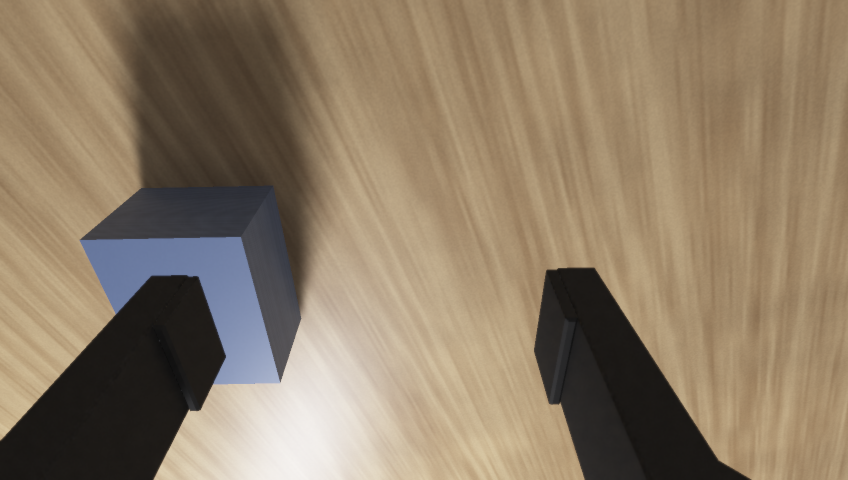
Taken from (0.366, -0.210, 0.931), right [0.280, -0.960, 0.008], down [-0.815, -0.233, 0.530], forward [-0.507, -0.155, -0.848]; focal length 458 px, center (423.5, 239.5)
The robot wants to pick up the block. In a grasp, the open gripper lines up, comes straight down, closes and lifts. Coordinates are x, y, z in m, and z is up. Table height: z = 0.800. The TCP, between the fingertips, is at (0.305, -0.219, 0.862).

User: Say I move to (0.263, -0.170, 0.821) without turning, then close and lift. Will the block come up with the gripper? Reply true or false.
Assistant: true

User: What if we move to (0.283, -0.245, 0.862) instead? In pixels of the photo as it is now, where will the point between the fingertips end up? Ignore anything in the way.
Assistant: (463, 406)

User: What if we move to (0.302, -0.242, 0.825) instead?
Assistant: (464, 252)

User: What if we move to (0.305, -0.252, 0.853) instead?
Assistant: (521, 319)

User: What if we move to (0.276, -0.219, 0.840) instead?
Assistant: (360, 340)

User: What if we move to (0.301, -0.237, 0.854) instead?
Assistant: (455, 321)

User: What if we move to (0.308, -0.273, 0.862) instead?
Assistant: (626, 357)
